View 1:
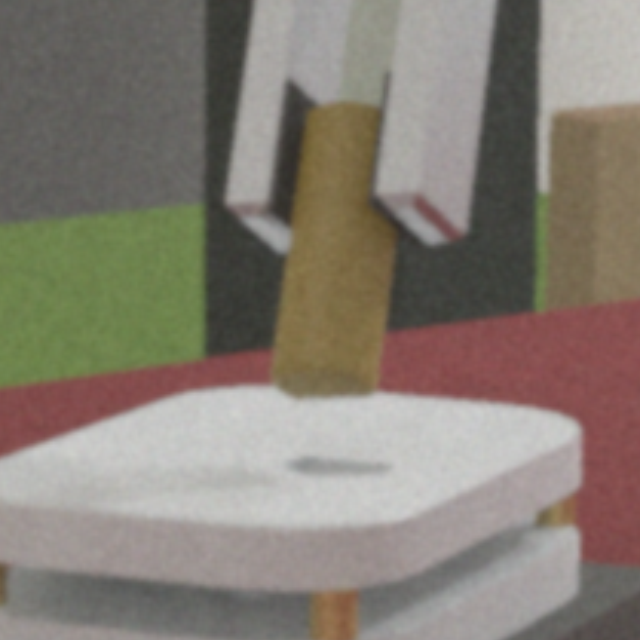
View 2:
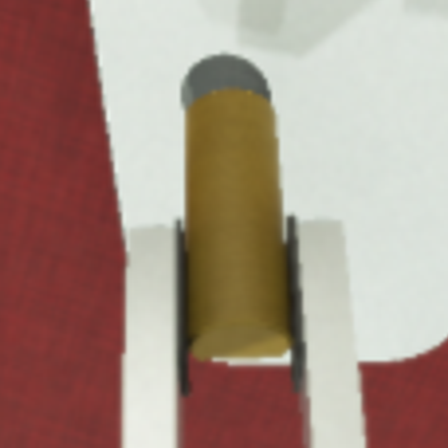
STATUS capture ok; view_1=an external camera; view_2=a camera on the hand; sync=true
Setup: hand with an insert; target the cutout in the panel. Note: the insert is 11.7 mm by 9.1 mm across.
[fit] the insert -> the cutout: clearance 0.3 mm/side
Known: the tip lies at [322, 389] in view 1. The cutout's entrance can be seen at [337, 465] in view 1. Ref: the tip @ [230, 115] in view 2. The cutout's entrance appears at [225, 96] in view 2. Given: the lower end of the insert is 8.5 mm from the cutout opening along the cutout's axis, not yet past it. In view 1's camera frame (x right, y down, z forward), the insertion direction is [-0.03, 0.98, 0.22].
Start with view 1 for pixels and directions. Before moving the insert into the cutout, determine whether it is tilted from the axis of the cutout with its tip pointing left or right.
left
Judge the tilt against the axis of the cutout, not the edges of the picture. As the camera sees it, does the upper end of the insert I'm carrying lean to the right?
Yes
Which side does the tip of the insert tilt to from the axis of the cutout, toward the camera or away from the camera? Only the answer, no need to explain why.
toward
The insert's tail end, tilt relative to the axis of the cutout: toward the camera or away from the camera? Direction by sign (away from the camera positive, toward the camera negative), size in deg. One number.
30
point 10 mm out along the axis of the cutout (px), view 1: [338, 376]
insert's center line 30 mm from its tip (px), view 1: [356, 140]
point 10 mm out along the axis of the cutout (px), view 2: [216, 124]
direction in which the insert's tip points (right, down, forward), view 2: [-0.01, -0.84, 0.54]
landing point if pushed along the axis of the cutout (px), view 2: [237, 92]
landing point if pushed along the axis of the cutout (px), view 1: [321, 465]
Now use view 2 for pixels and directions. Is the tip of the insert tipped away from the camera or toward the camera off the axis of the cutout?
toward
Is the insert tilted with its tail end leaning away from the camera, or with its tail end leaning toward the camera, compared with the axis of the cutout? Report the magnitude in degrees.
away, 27°
